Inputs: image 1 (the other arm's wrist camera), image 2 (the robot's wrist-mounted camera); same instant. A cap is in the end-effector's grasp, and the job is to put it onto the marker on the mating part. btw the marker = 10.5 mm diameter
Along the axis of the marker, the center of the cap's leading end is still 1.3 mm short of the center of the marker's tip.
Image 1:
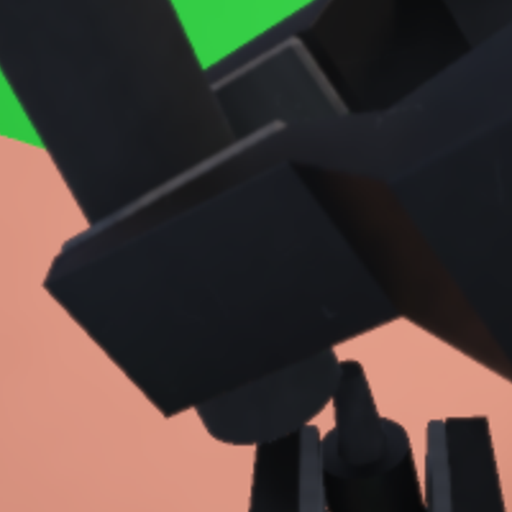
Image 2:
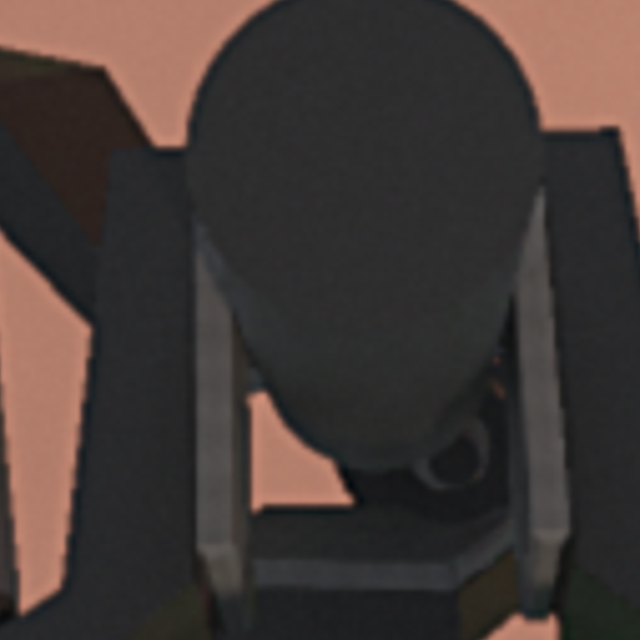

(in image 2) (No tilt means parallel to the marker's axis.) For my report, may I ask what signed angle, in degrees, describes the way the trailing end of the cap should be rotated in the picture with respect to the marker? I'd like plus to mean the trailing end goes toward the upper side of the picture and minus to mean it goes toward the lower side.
-11°
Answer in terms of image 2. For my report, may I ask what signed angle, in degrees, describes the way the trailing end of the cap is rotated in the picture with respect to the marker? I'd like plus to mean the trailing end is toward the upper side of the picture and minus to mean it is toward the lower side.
+11°
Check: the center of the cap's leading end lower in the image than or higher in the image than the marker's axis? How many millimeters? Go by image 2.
6 mm higher
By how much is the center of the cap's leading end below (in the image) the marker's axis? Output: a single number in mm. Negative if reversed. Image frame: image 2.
-6
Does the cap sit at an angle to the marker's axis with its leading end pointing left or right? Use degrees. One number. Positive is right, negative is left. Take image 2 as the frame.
1
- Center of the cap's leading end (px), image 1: (273, 395)
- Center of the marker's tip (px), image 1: (346, 370)
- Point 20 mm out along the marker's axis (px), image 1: (307, 188)
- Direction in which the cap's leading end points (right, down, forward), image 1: [0.32, 0.76, 0.57]
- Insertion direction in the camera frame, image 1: [0.14, 0.79, 0.59]
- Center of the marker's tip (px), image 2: (454, 460)
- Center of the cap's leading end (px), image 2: (375, 354)
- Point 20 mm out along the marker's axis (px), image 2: (467, 491)
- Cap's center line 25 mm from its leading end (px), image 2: (371, 277)
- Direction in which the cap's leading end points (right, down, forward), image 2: [0.01, 0.29, 0.96]
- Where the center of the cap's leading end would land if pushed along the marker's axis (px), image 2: (375, 353)
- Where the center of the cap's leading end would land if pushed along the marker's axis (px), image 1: (276, 406)
